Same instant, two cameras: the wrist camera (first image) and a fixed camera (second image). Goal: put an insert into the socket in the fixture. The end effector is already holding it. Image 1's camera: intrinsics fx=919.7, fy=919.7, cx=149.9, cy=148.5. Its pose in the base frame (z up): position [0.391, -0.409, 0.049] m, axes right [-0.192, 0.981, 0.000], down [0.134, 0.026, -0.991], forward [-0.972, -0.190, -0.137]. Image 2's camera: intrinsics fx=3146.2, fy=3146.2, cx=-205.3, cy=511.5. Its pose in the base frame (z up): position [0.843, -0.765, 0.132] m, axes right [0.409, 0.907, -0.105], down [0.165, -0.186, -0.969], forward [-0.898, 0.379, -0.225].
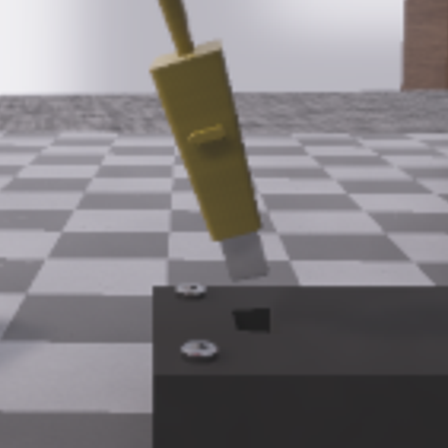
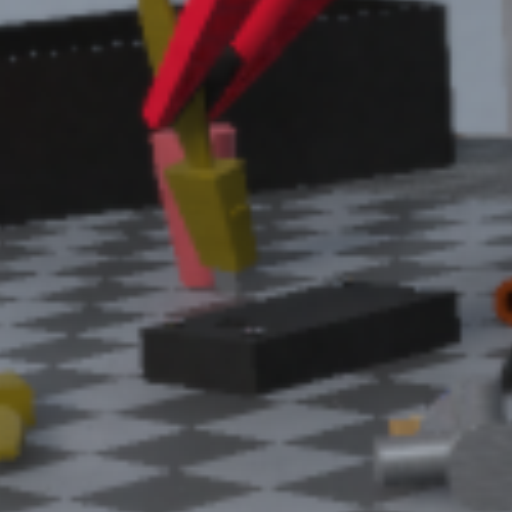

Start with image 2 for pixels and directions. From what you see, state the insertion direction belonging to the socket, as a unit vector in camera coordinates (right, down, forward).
[0.10, 0.97, 0.23]
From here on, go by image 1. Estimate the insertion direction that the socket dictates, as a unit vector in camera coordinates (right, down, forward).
[0.00, 0.99, 0.14]
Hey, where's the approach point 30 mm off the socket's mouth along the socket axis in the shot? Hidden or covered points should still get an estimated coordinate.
(258,93)
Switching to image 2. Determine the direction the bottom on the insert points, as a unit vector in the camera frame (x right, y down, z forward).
[0.31, 0.86, 0.40]
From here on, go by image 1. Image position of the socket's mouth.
(254,320)
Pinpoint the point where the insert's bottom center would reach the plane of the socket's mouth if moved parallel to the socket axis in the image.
(248,325)
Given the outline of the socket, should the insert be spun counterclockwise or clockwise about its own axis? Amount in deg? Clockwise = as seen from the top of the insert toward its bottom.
4° counterclockwise
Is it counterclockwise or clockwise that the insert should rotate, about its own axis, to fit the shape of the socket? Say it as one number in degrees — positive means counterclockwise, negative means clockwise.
4
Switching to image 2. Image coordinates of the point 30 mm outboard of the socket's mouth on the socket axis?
(226,183)
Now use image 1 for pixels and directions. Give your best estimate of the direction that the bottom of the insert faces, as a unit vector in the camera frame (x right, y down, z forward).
[0.28, 0.94, 0.16]
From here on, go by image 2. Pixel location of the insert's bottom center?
(237,289)
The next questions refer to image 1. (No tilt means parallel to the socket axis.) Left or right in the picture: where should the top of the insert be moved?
Right
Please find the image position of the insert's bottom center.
(248,268)
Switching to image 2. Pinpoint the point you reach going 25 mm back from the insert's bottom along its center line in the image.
(206,182)
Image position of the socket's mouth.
(237,323)
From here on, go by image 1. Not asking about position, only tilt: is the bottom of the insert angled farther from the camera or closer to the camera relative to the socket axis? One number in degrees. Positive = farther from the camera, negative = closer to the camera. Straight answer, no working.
4
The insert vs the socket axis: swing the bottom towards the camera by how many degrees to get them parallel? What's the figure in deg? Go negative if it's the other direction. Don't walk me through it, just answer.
4
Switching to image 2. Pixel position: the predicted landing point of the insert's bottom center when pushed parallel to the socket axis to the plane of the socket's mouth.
(240,325)
